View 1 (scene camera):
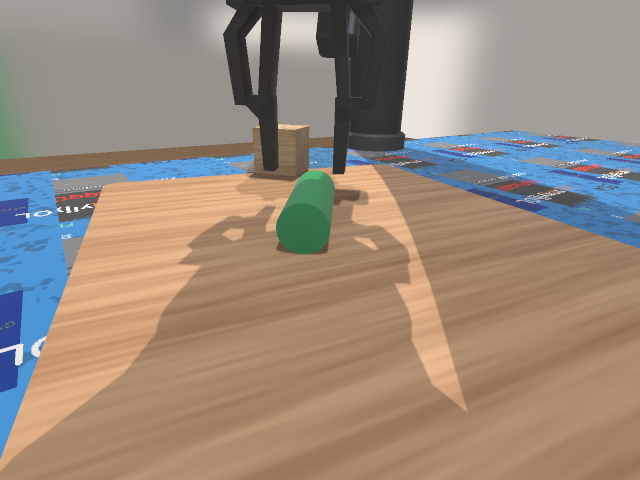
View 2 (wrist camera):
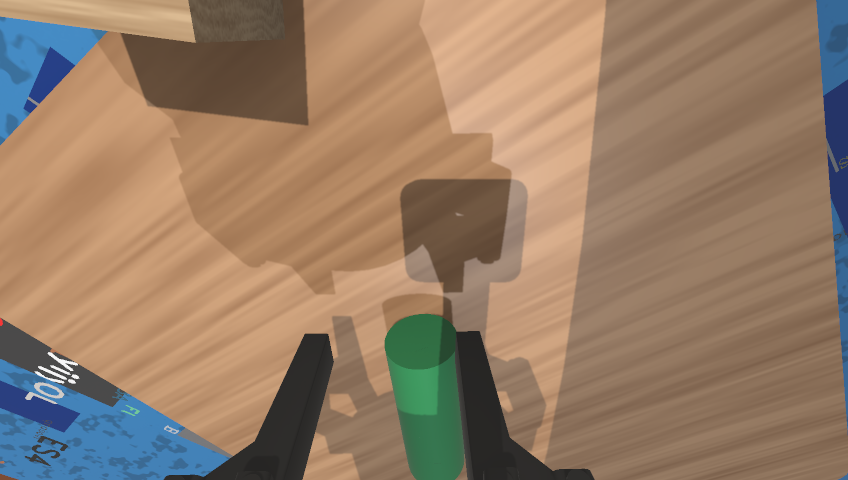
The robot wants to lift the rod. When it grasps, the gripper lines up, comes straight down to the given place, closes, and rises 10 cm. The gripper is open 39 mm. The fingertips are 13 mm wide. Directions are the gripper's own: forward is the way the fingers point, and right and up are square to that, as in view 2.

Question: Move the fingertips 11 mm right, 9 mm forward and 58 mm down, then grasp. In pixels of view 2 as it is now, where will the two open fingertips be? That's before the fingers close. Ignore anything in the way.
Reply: (382, 430) and (475, 429)

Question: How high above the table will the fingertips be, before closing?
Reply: 15 mm

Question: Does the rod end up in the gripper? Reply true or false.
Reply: true
